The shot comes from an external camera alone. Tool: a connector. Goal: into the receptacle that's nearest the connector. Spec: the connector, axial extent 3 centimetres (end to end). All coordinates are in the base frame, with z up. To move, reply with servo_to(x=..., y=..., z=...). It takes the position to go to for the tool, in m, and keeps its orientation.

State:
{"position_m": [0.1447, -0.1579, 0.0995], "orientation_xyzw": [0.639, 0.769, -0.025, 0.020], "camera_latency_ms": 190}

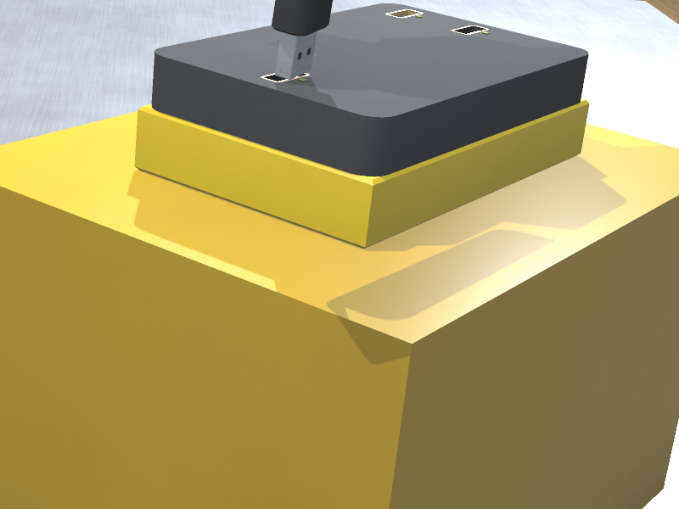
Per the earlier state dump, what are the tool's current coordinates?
[0.1447, -0.1579, 0.0995]
